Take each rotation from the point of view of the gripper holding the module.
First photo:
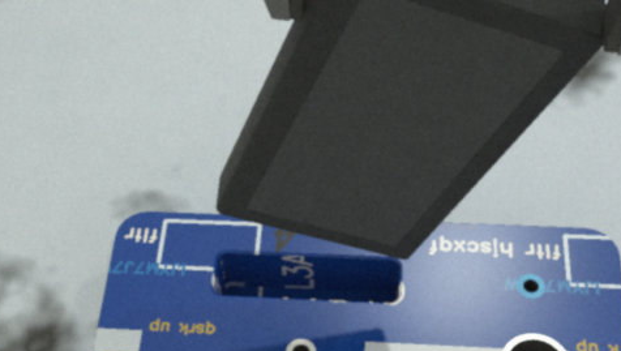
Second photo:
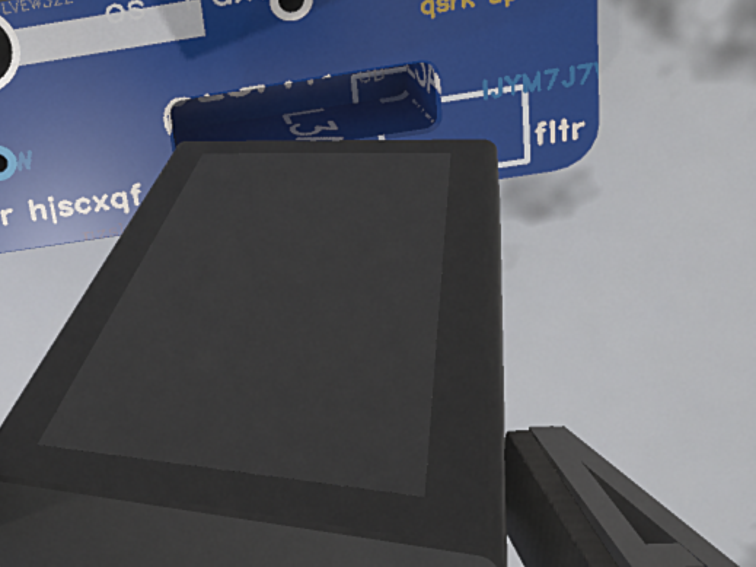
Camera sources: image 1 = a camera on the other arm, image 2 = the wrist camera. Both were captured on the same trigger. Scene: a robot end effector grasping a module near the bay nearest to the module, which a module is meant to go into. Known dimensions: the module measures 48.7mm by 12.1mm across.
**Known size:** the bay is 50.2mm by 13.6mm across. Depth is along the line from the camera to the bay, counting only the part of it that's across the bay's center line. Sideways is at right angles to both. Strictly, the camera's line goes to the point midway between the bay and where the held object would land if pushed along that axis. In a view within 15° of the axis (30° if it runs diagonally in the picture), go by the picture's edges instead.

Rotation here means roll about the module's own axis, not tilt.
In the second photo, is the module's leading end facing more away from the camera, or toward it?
Away
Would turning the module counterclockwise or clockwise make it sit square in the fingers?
Clockwise
